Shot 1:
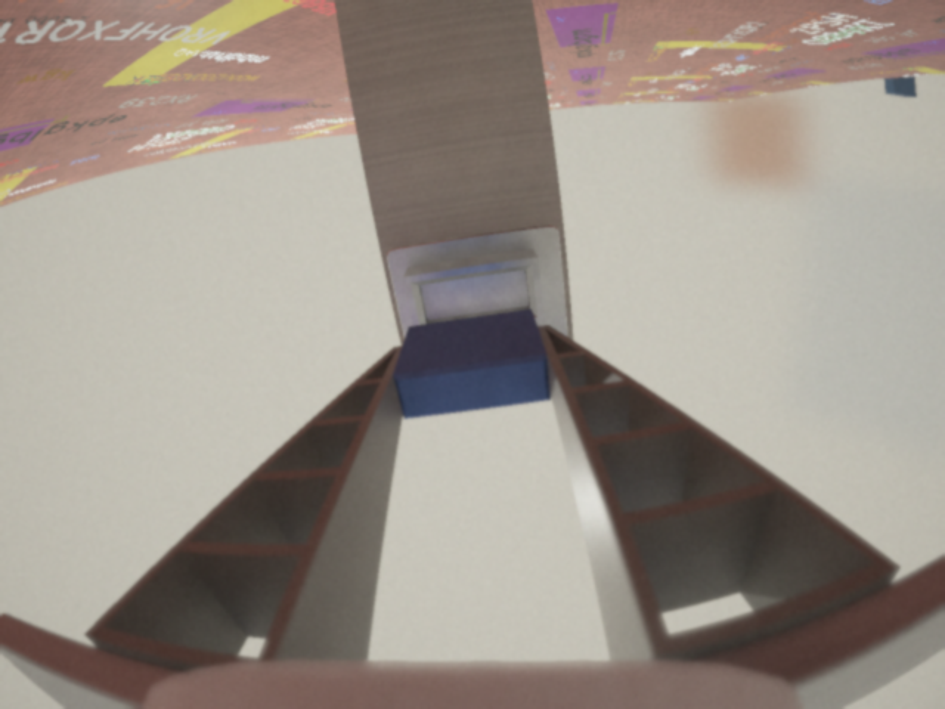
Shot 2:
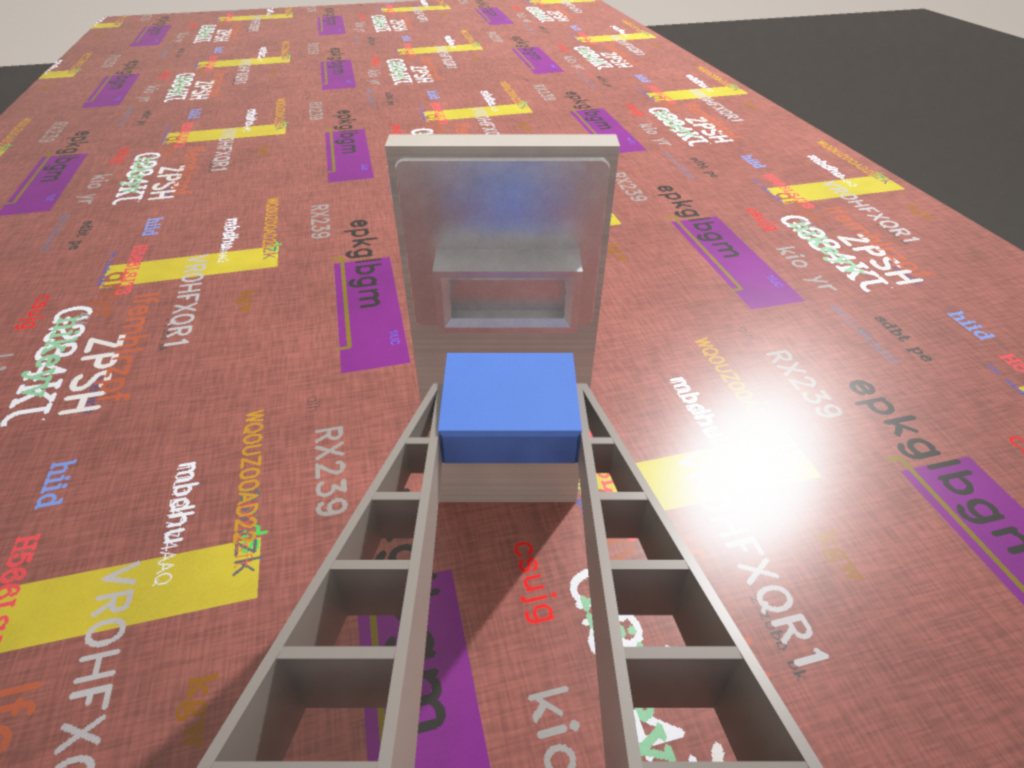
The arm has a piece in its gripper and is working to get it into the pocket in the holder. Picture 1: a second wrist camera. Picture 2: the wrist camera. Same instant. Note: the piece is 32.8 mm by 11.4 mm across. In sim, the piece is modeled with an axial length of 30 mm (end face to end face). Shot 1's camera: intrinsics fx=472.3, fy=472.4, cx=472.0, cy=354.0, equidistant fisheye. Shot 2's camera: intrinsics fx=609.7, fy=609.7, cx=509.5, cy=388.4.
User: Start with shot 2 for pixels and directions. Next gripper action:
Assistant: It's lined up and straight, so guide it straight in.
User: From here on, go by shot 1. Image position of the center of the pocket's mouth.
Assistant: (475, 299)
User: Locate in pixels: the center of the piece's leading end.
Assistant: (472, 335)
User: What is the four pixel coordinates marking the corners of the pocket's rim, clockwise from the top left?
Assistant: (417, 287), (526, 271), (531, 312), (425, 327)
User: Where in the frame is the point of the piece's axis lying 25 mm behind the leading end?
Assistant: (472, 379)
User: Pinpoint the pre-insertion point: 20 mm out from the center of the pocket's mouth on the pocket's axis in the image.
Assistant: (475, 321)
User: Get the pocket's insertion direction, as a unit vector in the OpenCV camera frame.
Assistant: [0.00, -0.42, 0.91]
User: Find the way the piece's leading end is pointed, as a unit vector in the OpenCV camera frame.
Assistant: [0.00, -0.42, 0.91]
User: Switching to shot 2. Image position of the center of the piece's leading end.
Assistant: (510, 366)
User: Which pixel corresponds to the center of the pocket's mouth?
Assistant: (507, 303)
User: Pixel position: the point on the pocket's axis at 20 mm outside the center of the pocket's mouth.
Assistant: (507, 344)
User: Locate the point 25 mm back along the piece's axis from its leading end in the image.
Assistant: (509, 435)
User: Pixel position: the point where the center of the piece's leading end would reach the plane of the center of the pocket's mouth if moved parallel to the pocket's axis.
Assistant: (510, 303)
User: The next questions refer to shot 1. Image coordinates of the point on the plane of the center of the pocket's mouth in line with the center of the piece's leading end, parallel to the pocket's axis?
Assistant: (473, 300)
